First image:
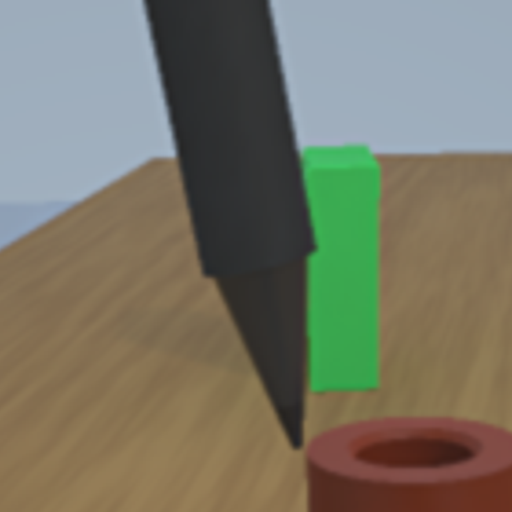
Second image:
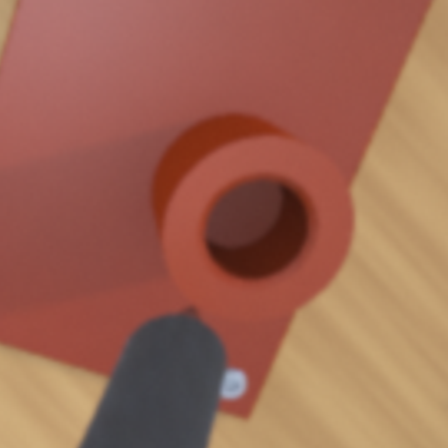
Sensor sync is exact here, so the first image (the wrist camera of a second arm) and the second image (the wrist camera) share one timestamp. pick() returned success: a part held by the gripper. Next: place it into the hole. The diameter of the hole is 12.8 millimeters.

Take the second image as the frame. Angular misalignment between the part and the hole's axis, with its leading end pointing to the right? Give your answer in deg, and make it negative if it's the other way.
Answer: 9
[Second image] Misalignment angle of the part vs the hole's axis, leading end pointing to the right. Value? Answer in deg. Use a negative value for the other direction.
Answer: 9
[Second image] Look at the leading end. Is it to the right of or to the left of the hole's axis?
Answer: Left
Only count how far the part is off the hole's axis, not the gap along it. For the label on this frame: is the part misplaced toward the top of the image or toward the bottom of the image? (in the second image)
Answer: Bottom
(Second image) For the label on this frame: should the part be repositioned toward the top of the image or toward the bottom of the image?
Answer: Top
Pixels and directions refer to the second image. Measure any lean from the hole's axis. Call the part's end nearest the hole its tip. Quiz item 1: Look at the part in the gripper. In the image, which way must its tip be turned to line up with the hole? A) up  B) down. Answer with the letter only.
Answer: B
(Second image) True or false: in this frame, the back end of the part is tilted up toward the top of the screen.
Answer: False
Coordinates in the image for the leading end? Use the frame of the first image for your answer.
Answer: (297, 447)
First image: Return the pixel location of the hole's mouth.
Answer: (414, 447)
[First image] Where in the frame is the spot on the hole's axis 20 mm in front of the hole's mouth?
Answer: (416, 259)
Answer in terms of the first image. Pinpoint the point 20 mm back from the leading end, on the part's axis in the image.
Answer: (259, 262)
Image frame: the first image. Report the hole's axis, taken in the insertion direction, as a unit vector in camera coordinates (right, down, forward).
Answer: [0.05, 0.91, 0.42]
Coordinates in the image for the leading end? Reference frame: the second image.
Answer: (191, 311)
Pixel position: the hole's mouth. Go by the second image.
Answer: (257, 231)
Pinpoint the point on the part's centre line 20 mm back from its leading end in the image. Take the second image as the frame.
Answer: (173, 363)
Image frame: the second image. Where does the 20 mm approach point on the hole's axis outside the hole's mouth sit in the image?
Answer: (277, 259)
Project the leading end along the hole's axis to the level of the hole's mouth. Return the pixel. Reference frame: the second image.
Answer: (191, 310)
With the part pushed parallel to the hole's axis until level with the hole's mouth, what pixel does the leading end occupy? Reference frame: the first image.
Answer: (297, 450)
